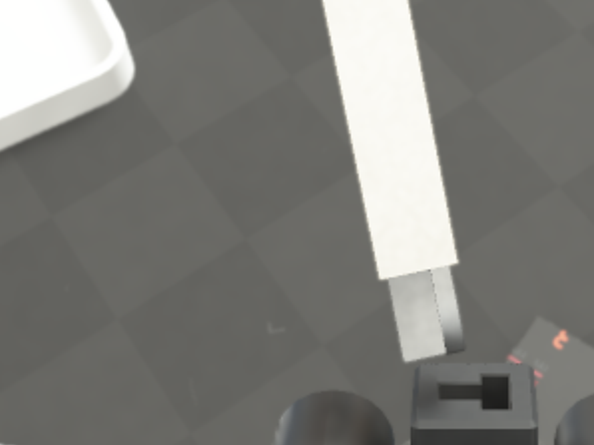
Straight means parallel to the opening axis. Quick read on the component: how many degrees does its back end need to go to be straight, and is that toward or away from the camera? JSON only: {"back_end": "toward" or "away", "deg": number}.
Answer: {"back_end": "toward", "deg": 21}

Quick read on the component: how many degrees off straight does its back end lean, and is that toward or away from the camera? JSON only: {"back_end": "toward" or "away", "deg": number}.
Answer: {"back_end": "away", "deg": 21}

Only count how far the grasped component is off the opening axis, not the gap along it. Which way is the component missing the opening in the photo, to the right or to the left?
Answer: It's missing it to the left.

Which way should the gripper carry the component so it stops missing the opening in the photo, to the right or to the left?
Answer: It should carry it to the right.

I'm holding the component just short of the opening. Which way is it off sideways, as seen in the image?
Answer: Left.

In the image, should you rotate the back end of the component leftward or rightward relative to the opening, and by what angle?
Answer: Rightward, 11°

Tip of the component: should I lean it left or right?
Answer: Left.
